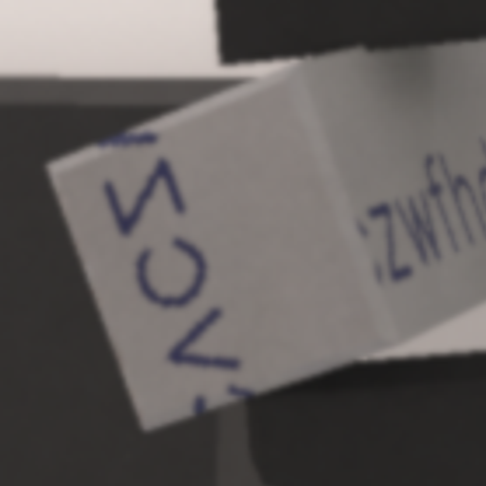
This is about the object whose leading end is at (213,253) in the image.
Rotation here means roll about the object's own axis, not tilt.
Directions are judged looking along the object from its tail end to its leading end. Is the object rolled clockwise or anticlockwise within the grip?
clockwise
